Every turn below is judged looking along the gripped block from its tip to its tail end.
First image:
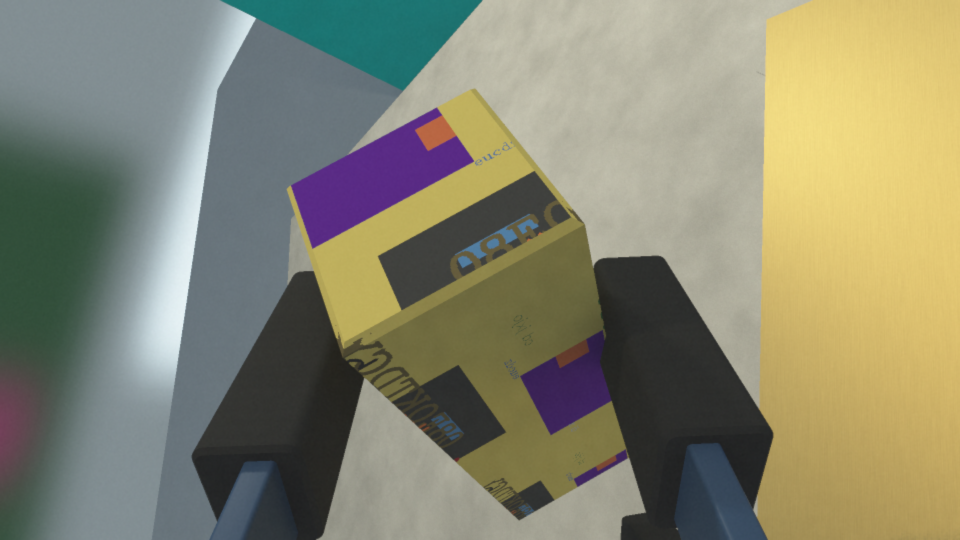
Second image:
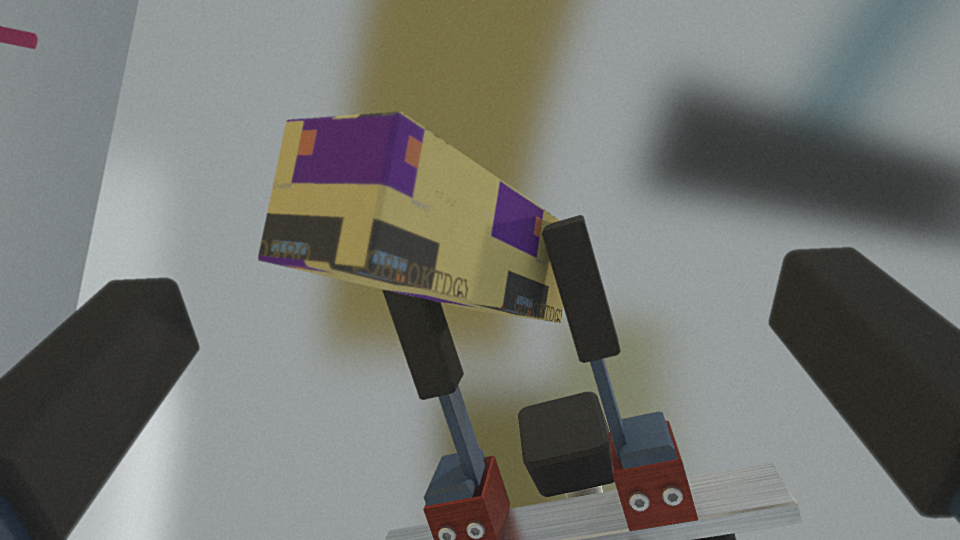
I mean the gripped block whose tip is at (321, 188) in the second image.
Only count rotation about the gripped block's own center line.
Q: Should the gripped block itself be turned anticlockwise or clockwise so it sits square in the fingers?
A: Anticlockwise

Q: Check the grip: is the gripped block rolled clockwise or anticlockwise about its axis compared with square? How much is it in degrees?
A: Clockwise, 23 degrees
